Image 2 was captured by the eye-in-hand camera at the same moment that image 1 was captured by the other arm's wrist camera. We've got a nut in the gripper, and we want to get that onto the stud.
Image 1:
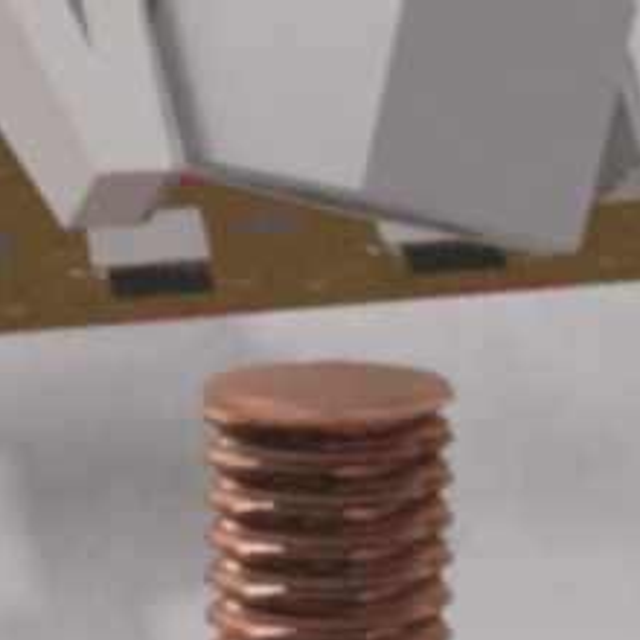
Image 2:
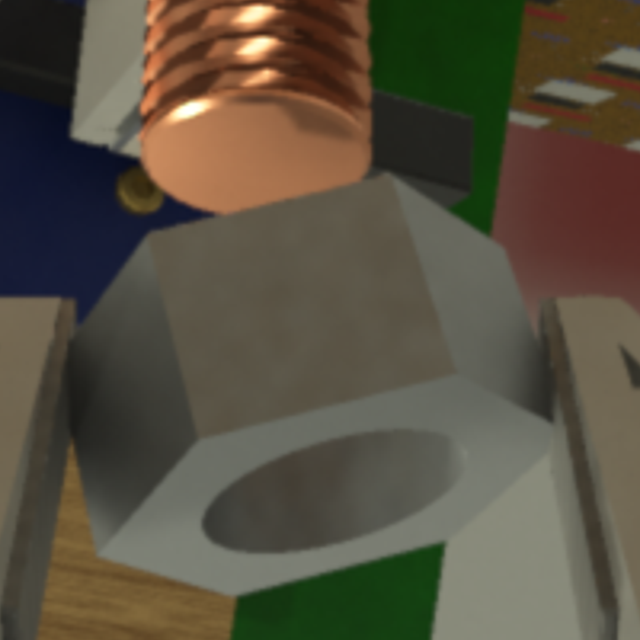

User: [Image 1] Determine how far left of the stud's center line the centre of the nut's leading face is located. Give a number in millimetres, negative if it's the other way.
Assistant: -1.5

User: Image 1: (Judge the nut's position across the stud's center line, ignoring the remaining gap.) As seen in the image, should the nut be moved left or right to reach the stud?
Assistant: Left

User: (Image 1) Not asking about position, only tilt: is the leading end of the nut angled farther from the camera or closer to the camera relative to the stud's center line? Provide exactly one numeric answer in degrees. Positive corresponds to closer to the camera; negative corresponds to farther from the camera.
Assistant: 7

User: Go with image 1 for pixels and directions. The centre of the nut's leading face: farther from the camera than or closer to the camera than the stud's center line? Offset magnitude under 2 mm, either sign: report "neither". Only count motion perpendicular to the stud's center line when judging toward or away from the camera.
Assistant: neither

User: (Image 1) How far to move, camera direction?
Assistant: 0.7 mm toward the camera.

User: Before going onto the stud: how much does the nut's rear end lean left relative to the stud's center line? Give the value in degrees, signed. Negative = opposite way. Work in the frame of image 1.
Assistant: -13

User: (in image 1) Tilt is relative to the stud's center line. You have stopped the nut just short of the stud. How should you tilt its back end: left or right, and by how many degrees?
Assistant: Left, 13°
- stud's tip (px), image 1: [327, 380]
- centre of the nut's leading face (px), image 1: [351, 206]
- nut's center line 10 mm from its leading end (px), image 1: [389, 34]
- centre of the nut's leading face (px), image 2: [280, 300]
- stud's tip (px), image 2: [255, 162]
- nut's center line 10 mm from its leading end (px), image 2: [320, 440]
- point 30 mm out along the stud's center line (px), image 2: [250, 599]
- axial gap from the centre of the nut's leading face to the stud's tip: 10.2 mm
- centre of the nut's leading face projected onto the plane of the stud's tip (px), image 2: [280, 162]
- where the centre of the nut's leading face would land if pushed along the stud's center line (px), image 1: [351, 378]

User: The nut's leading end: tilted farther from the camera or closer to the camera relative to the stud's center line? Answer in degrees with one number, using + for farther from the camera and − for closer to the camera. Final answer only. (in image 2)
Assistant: 0
